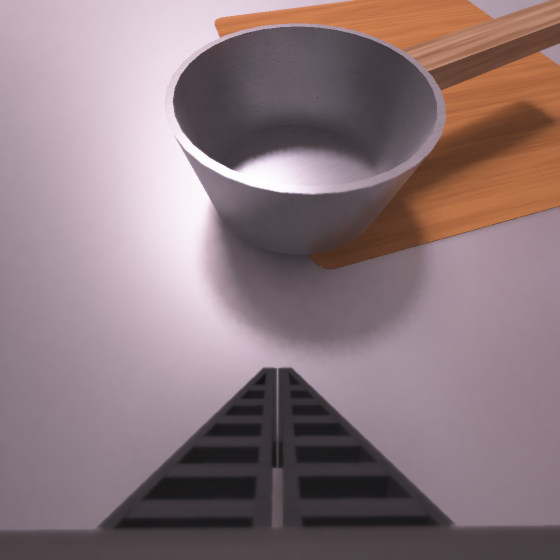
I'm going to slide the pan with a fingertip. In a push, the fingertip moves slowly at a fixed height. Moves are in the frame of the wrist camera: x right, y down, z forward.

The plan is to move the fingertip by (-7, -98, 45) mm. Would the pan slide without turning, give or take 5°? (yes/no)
no

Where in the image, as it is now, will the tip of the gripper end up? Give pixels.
(265, 156)

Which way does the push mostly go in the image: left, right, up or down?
up

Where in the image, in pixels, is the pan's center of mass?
(317, 145)
